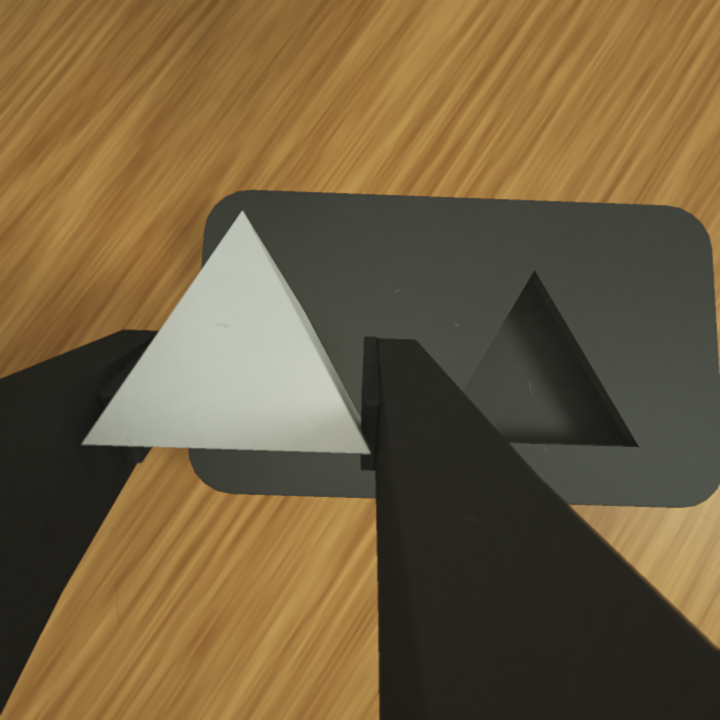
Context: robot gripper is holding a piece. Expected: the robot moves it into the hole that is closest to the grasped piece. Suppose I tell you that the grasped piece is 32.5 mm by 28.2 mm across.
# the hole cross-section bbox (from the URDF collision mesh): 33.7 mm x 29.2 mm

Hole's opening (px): (299, 376)
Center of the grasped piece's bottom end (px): (301, 382)
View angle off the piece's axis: 9 deg
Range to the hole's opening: 10.4 cm
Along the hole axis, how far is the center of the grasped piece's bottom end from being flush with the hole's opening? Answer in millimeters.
Hard to tell from nearly end-on: probably 1 to 13 mm. A side view would help.
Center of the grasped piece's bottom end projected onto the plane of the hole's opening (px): (304, 383)
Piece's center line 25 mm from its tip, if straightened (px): (281, 378)
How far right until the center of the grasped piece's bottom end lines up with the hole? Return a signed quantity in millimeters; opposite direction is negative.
-1.4
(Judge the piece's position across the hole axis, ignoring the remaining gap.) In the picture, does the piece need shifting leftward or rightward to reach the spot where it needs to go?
It needs shifting leftward.
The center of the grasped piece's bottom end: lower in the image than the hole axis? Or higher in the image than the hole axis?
Lower
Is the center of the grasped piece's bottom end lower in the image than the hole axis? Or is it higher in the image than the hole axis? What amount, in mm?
2.0 mm lower
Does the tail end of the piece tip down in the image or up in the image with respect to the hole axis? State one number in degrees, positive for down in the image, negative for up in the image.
0
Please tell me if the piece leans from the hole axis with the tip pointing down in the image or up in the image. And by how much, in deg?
0 deg
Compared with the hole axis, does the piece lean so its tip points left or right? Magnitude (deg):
0 deg
